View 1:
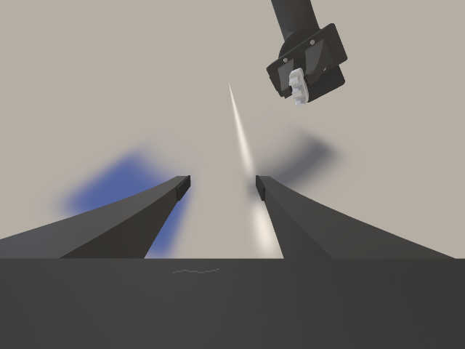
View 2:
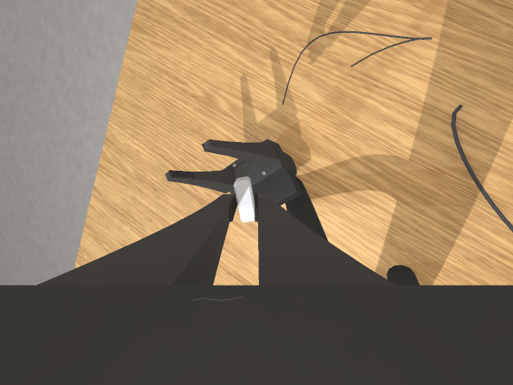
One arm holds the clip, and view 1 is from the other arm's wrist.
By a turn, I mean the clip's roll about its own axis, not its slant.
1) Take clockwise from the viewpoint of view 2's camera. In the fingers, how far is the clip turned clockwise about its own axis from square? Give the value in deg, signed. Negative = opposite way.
-10.4
